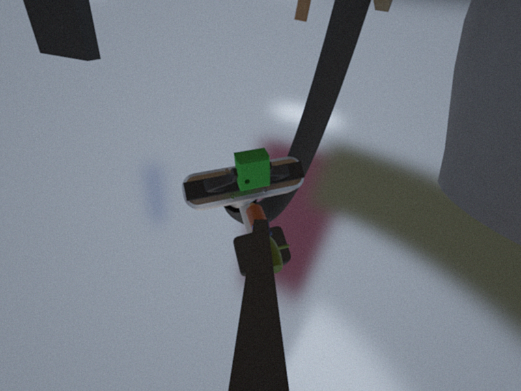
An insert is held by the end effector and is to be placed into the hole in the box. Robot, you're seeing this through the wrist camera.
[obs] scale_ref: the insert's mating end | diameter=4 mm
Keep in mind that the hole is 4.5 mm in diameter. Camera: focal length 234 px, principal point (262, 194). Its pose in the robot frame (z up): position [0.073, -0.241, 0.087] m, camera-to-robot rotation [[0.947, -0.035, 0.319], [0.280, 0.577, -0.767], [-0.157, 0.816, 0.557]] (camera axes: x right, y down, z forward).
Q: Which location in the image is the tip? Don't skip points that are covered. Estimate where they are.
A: (251, 204)
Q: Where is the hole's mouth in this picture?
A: (247, 181)
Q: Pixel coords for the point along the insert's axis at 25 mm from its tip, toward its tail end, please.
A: (261, 230)
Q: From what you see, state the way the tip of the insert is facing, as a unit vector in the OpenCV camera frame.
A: [-0.28, -0.62, 0.74]
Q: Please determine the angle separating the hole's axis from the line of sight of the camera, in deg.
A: 37°
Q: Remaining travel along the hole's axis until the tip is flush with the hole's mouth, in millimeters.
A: 24.9 mm
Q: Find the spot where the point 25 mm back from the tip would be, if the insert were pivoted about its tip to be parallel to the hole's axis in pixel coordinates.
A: (261, 229)
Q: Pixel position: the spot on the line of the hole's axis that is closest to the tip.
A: (255, 201)
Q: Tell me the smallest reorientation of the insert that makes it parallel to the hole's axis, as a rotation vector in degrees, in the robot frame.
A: [-1, 0, 0]
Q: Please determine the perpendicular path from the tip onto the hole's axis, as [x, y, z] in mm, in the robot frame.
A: [2.2, 0.1, -2.8]
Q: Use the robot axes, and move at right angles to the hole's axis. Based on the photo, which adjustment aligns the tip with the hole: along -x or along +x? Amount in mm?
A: +x, 2.2 mm
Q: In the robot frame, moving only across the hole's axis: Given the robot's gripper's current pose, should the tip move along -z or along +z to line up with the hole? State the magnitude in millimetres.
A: -z, 2.8 mm
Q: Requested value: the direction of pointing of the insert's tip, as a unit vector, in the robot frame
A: [0.00, -1.00, -0.05]
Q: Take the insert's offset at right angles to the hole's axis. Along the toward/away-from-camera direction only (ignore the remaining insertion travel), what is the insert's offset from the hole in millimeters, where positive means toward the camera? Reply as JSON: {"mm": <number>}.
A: {"mm": -1.6}
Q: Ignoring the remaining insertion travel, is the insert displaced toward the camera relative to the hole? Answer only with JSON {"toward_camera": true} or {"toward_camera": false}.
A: {"toward_camera": false}
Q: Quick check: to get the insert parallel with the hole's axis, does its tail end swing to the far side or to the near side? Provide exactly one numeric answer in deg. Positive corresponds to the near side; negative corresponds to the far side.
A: 1
